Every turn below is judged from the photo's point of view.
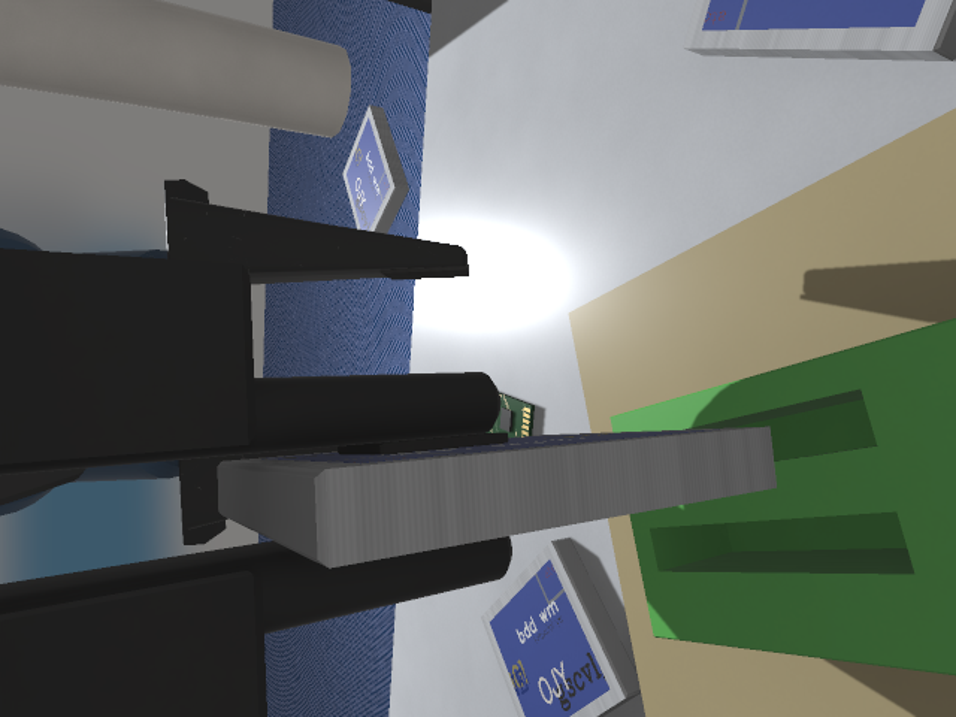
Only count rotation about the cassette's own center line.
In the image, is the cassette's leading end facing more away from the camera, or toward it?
Away
